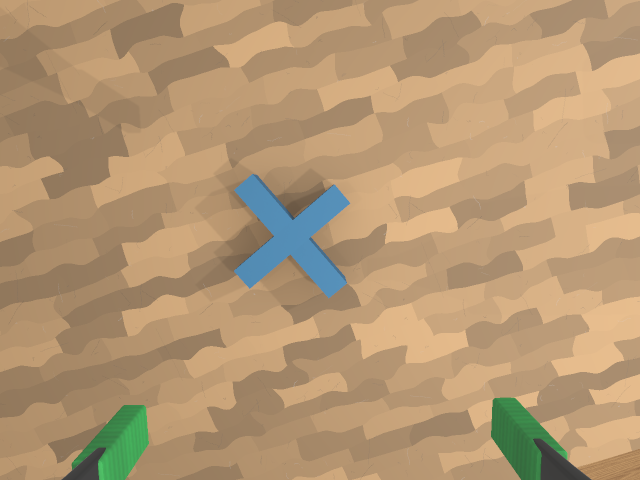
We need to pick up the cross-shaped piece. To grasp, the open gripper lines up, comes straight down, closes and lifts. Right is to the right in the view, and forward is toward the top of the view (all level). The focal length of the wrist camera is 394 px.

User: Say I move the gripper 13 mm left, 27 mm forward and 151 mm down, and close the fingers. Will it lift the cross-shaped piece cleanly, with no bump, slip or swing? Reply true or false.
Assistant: true

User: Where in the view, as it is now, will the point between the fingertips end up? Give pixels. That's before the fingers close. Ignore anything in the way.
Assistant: (296, 239)
